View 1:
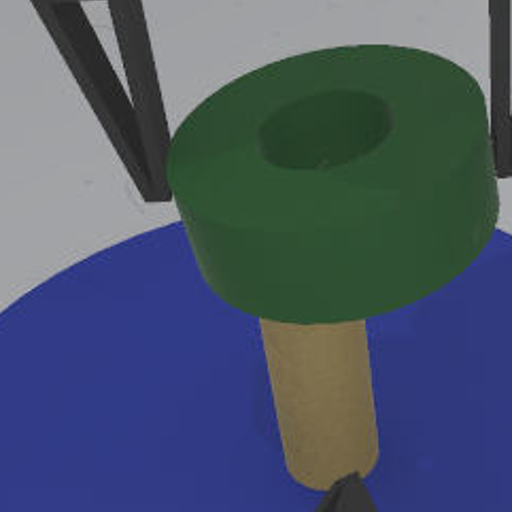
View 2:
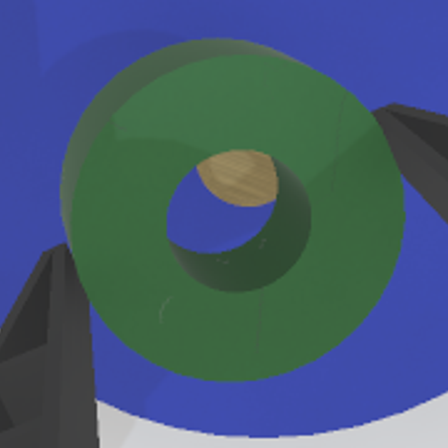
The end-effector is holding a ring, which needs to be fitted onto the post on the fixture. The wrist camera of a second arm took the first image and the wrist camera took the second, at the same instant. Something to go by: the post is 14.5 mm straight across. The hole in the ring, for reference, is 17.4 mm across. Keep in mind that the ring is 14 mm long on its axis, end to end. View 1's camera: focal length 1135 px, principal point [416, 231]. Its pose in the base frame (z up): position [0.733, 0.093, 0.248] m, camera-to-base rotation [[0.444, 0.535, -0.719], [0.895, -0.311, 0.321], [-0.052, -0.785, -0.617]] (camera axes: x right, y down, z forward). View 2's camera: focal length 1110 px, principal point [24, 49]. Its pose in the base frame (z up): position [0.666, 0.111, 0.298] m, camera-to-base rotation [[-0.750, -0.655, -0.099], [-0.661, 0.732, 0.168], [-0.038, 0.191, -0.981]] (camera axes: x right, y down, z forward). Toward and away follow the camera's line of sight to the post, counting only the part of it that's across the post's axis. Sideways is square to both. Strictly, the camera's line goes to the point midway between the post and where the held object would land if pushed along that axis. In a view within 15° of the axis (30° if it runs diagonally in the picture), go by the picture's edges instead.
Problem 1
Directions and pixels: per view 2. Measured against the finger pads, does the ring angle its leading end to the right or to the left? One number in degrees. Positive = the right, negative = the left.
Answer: -6
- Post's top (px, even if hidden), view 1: [302, 250]
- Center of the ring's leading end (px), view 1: [347, 219]
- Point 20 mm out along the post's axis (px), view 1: [283, 123]
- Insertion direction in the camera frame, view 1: [0.05, 0.79, 0.62]
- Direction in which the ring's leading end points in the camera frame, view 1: [0.16, 0.77, 0.62]
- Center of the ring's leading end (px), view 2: [212, 189]
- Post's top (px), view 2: [251, 159]
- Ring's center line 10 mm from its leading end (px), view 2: [230, 211]
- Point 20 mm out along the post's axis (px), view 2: [279, 208]
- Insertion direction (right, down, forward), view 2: [0.04, -0.19, 0.98]
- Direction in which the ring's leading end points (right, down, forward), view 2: [-0.06, -0.15, 0.99]
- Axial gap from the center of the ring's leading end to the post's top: 5 mm
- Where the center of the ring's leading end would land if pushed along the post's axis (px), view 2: [207, 178]
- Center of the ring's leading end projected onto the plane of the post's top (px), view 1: [350, 246]
